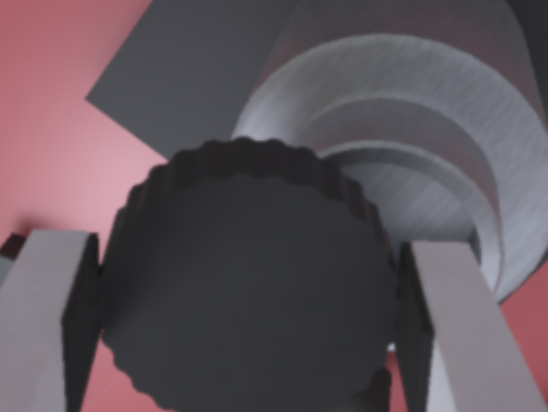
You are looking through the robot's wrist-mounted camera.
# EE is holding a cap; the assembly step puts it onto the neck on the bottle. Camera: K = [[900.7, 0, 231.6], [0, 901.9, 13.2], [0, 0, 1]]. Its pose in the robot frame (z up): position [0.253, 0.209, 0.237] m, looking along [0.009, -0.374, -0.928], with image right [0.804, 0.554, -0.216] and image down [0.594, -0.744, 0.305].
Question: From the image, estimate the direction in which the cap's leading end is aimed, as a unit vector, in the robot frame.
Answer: [-0.16, -0.09, -0.98]
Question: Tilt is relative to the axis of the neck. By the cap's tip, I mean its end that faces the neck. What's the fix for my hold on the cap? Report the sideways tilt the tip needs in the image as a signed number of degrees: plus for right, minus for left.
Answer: 10.6°
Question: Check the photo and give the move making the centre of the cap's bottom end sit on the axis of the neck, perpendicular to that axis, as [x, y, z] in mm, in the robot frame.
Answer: [18.7, 10.2, 0.0]
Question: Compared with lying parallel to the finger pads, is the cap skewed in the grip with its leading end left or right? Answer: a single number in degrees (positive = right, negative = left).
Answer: 0.0
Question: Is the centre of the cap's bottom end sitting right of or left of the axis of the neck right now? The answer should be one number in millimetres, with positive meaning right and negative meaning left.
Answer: -21.2
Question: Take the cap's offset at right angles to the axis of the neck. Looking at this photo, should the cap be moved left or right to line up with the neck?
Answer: It should be moved right.
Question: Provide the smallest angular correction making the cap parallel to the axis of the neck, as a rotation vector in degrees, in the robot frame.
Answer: [5, -9, 0]
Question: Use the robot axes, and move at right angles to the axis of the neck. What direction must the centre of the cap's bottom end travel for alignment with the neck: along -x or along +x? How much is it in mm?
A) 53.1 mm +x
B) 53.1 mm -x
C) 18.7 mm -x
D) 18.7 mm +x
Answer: D
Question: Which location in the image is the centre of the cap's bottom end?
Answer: [248, 264]
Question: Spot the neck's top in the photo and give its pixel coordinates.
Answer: [379, 252]
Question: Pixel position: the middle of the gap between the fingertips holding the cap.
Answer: [247, 285]
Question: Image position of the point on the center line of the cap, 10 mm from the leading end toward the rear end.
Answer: [247, 301]
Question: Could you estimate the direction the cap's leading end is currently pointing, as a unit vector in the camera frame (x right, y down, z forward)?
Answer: [0.03, -0.32, 0.95]
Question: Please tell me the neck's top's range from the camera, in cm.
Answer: 16.6 cm
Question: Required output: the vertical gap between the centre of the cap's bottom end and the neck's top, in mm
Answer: 11.7
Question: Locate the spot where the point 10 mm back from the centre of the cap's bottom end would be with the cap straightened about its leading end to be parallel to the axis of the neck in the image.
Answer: [235, 299]
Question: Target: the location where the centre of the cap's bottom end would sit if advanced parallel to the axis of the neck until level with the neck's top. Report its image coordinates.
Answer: [261, 227]
